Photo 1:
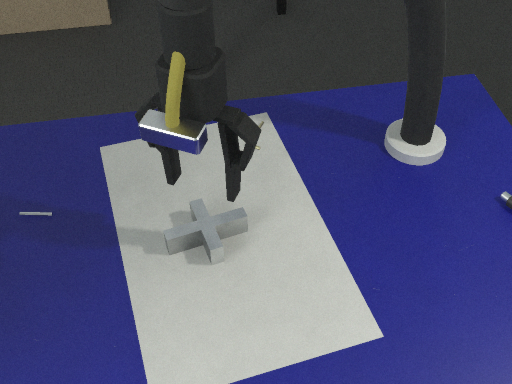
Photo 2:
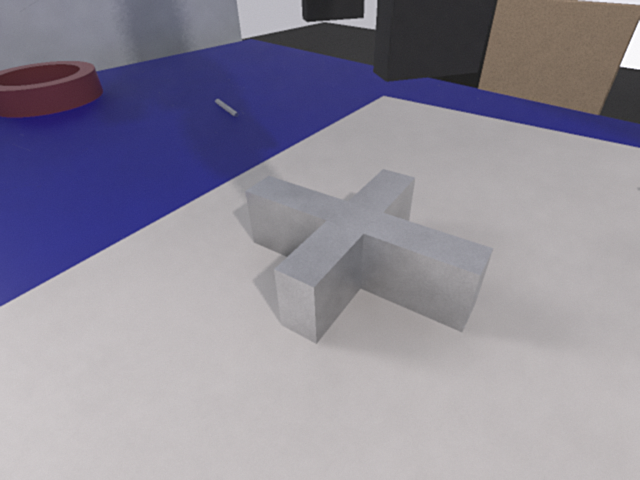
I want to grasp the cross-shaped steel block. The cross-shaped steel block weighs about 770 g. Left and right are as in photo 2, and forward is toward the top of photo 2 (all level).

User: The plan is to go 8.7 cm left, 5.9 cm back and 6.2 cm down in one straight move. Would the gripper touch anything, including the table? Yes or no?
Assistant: No
